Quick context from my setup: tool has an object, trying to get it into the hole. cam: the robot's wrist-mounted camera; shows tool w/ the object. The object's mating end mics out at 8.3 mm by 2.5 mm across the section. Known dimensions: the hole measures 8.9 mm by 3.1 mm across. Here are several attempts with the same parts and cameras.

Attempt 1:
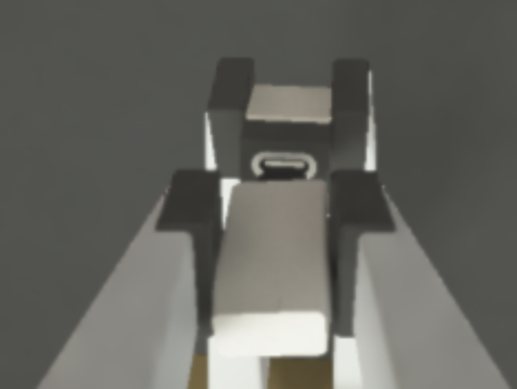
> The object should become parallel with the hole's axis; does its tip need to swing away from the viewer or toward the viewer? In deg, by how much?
3° away

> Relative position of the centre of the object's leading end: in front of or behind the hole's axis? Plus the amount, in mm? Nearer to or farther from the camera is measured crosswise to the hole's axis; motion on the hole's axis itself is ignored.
0 mm

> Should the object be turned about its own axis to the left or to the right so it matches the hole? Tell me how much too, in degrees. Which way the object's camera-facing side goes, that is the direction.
5° right

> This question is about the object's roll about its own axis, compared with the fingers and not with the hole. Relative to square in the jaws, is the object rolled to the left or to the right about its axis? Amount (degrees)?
5° left

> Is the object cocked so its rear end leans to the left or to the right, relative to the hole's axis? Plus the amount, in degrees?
2° right
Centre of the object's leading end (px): (282, 176)
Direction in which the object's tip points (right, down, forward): [0.04, -0.59, 0.81]

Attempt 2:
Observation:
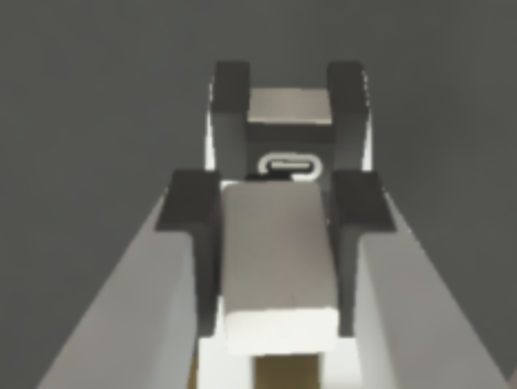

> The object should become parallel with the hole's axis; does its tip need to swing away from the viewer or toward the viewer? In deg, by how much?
2° away

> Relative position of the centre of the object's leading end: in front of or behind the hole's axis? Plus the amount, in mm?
1 mm in front

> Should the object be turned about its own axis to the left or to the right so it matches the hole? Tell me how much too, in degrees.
1° right

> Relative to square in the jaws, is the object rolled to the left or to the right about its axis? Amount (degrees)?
0°

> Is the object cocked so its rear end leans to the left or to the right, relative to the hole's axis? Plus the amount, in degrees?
3° right
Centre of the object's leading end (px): (268, 178)
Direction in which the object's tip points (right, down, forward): [-0.07, -0.57, 0.82]

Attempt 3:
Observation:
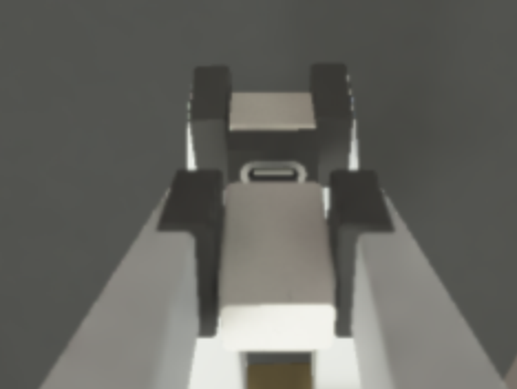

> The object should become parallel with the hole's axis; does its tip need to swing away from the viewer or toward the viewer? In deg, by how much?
0°

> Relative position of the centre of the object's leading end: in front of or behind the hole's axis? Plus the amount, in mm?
0 mm

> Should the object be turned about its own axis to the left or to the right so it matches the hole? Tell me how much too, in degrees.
0°

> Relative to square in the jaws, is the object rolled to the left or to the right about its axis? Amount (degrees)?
0°

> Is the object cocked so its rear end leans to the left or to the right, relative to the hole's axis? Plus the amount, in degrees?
0°
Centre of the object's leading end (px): (273, 180)
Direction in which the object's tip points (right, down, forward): [-0.03, -0.54, 0.84]

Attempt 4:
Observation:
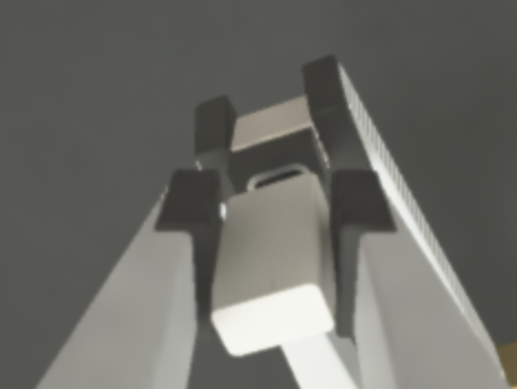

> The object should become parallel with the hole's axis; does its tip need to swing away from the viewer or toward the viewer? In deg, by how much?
0°

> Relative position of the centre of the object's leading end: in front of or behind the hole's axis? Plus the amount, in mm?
0 mm

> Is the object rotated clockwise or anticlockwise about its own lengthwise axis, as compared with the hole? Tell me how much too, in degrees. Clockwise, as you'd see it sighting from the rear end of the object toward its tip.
0°

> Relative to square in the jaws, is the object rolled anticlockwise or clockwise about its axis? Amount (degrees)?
21° anticlockwise

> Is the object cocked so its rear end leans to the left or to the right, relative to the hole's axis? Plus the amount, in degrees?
0°
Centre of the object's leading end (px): (279, 184)
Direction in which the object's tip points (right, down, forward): [0.01, -0.50, 0.87]

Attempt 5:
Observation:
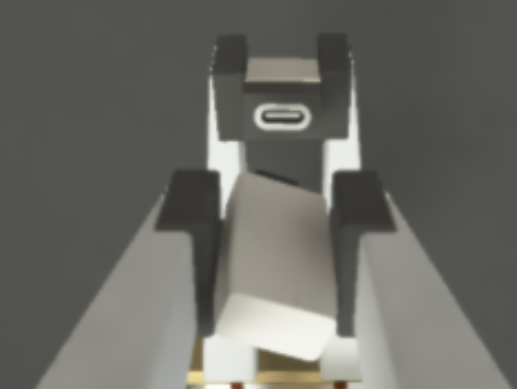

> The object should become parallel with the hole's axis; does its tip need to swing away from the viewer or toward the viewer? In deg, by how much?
4° away

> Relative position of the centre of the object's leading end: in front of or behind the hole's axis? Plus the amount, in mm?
2 mm behind

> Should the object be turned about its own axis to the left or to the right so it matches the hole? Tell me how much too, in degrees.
20° left

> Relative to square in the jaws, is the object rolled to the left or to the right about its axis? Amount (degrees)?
20° right

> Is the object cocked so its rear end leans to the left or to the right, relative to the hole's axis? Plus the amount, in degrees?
0°
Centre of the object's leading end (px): (276, 180)
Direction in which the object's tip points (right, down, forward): [-0.01, -0.54, 0.84]

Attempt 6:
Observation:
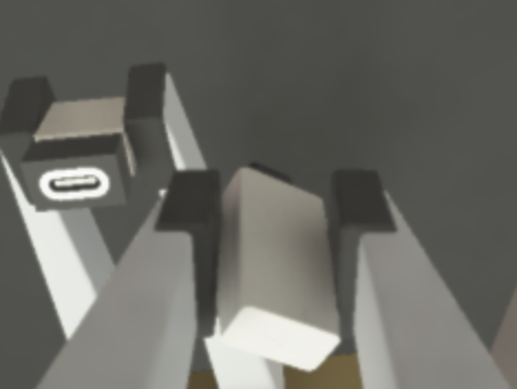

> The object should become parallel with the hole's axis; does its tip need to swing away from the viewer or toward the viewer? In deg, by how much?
6° away

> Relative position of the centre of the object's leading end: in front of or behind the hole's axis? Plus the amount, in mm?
8 mm in front

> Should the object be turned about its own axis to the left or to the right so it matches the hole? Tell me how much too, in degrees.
33° left

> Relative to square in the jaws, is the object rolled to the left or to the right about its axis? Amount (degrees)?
29° right

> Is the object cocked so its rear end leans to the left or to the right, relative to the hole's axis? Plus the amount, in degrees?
1° right
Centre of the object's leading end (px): (270, 174)
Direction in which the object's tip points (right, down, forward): [-0.06, -0.62, 0.78]

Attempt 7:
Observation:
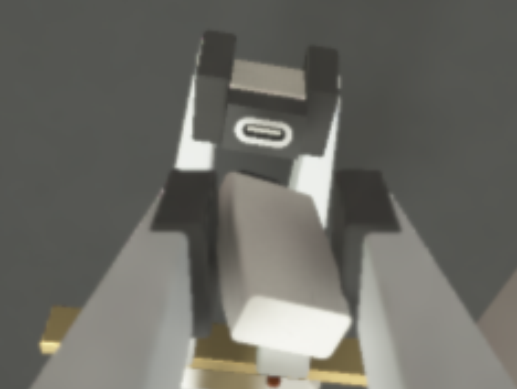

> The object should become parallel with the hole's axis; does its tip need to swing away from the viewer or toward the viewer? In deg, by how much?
0°

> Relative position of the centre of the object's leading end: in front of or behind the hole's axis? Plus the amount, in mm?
1 mm in front

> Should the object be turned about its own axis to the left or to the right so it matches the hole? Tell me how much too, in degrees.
14° left

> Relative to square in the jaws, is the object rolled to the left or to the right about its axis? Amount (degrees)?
23° right

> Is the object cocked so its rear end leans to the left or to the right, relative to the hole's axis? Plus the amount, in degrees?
8° right
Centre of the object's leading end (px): (257, 180)
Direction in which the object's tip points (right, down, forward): [-0.16, -0.55, 0.82]

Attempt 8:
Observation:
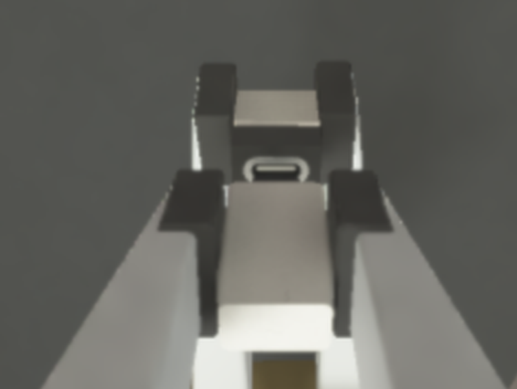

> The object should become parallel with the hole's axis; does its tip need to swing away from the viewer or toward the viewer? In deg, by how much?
0°

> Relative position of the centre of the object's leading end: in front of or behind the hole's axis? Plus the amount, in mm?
0 mm

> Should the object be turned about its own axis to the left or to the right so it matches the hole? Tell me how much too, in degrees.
0°

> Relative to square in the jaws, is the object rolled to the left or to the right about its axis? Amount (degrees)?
0°

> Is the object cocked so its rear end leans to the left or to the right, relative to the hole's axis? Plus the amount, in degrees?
0°
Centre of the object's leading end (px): (276, 180)
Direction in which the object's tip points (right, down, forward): [-0.01, -0.54, 0.84]
